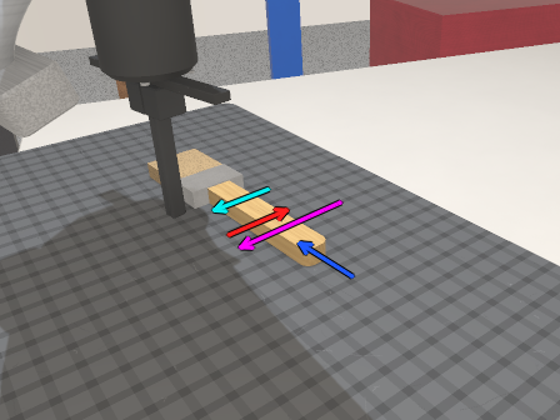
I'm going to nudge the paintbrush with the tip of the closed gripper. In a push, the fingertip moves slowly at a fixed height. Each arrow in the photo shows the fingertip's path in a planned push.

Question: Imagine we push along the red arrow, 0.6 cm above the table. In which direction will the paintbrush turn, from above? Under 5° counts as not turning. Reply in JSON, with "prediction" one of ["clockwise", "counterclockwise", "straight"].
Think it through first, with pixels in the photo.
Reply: The push goes from [229, 234] to [286, 210].
In the photo, it goes mostly right.
The center of mass is at [221, 192].
The push's line passes below the center of mass.
Pushing right, below the center of mass, turns it counterclockwise.
Answer: {"prediction": "counterclockwise"}
